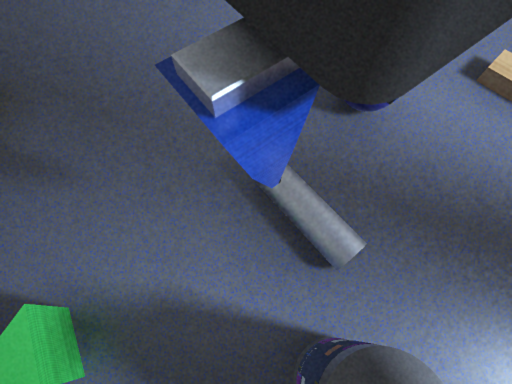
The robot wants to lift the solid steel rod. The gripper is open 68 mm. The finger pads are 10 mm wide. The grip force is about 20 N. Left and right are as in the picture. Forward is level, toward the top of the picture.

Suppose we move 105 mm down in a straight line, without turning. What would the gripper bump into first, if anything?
Nothing
